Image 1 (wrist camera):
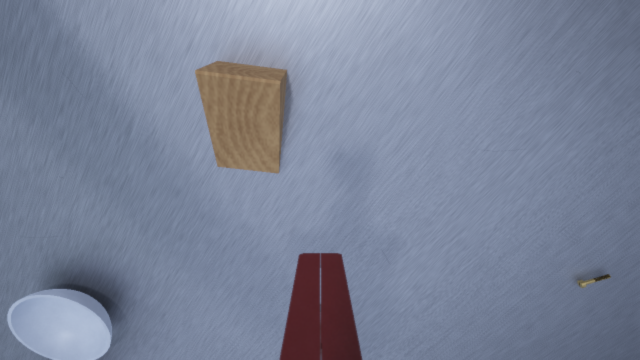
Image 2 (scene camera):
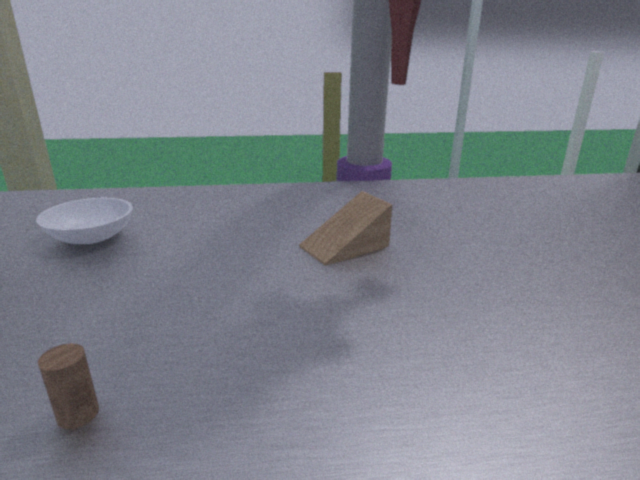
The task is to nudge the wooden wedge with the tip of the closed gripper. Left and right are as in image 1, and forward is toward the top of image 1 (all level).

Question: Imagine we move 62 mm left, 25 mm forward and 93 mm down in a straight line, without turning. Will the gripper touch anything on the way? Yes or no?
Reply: No
